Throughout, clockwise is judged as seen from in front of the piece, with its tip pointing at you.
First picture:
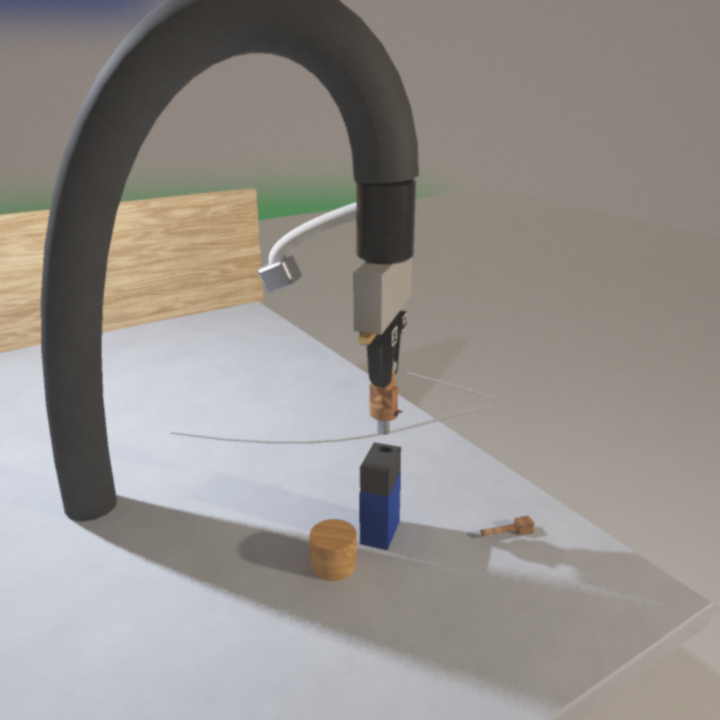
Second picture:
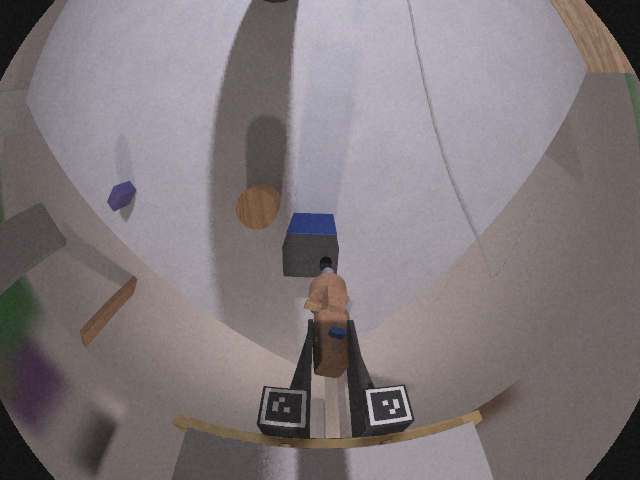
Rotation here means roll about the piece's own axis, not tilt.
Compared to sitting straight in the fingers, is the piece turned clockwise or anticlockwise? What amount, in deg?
anticlockwise, 17°

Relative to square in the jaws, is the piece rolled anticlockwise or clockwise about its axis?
anticlockwise

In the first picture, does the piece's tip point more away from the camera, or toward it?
away
